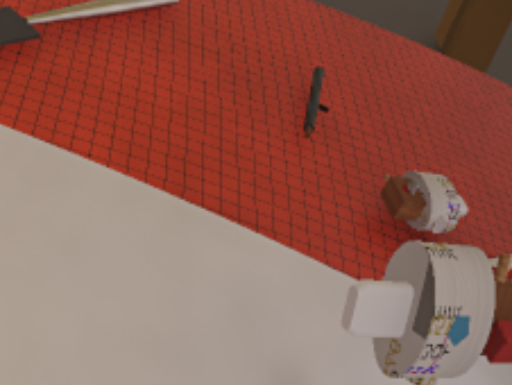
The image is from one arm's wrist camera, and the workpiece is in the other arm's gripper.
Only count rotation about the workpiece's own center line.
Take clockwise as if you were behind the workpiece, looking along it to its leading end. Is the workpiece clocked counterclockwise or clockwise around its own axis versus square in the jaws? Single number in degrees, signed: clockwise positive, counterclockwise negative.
+27
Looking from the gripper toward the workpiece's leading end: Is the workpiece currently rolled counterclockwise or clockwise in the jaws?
clockwise
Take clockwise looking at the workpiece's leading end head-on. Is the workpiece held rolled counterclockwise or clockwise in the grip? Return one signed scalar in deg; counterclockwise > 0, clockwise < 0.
+27
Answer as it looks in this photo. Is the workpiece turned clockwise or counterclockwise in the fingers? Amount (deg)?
27 degrees counterclockwise
